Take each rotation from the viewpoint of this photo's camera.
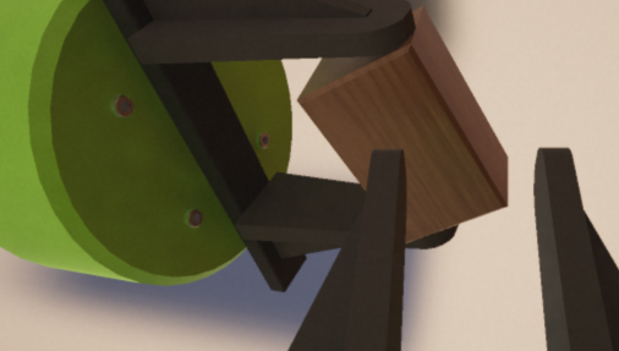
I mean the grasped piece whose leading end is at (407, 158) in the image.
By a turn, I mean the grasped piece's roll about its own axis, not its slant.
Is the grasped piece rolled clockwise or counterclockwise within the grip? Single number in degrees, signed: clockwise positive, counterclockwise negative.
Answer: -19.0
